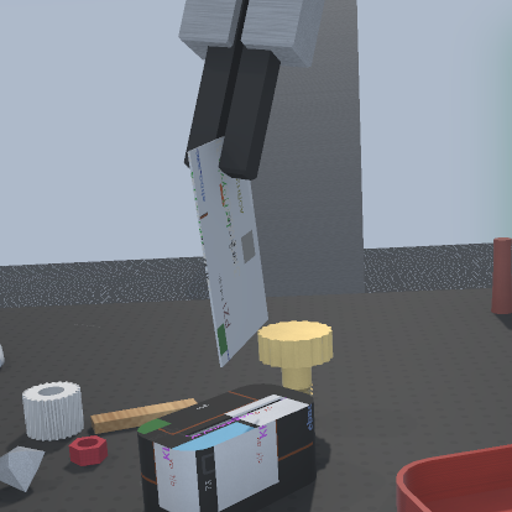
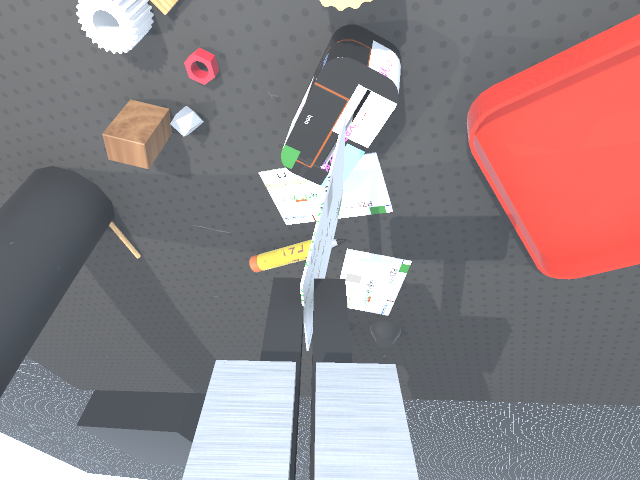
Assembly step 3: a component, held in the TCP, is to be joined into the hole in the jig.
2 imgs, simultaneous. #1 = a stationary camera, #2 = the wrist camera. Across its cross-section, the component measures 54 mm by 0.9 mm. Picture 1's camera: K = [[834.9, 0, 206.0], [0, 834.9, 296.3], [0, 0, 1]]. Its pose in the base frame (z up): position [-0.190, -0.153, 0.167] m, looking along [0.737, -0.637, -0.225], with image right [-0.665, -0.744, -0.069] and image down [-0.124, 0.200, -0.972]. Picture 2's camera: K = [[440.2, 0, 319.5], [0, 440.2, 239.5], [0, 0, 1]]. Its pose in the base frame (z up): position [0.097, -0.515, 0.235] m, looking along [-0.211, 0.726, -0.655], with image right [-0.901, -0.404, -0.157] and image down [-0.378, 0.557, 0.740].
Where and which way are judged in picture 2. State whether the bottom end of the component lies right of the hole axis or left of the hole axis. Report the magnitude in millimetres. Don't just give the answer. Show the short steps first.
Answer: Tip at (343, 160), hole at (344, 132)
Gap along the axis ≈ 31.2 mm
Pushed straight in, it lands at (350, 123)
Its miss has a component of 4.4 px right
Scale that way ≈ 1.89 px/mm
Offset = 4.4 / 1.89 = 2.3 mm
Answer: Right, 2.3 mm
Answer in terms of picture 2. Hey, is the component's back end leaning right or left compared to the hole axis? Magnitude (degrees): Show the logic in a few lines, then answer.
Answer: Tip at (343, 160)
50 mm back along its center line: (323, 244)
If it were straight, that would be at (328, 237)
The difference has a component of 3.3 px left
At about 2.44 px/mm, that's 3.3 / 2.44 = 1.4 mm
Its back end leans asin(1.4 / 50) = 2° that way, so its tip points right
Answer: Left, 2 deg
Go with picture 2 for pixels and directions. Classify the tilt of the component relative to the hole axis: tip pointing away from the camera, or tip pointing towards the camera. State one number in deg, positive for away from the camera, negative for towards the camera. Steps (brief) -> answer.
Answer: If it were straight, the component would be seen about 39° from end-on
It's seen about 45° from end-on
Its back end leans 45 - 39 = 6° away from the camera, so its tip points towards the camera
Answer: -6
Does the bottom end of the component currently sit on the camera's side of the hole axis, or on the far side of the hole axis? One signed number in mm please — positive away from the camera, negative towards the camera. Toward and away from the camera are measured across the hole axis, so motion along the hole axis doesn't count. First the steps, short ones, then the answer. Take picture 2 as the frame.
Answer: Picture 2: tip at (343, 160), hole at (344, 132)
Picture 1: tip at (246, 342), hole at (238, 415)
Let g be the gap along the axis, d the offset away from picture 2's camera, and s the offset to the right in picture 2
s ≈ 2.3 mm
In picture 2 it looks 12.9 mm out along the axis: 0.57 g + 0.82 d - 0.01 s = 12.9
In picture 1 it looks 30.6 mm out along the axis: 0.93 g - 0.31 d - 0.18 s = 30.6
Solving: g = 31.3 mm, d = -6.0 mm
Answer: -6.0
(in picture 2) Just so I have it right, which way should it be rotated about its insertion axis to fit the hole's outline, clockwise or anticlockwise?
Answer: Clockwise
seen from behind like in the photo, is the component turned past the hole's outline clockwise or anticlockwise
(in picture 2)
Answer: anticlockwise
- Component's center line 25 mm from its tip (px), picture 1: (238, 286)
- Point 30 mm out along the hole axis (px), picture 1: (234, 348)
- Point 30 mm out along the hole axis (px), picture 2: (336, 167)
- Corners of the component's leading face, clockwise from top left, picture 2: (343, 117), (346, 117), (342, 196), (341, 196)
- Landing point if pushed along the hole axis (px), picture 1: (250, 411)
